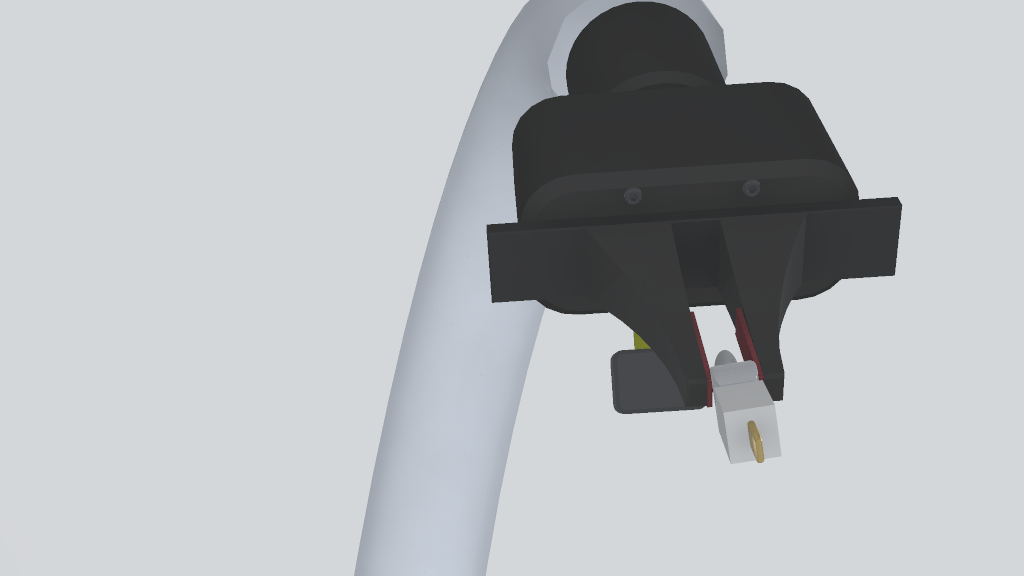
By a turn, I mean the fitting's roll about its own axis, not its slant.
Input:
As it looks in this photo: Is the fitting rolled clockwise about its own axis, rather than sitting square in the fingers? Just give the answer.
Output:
no
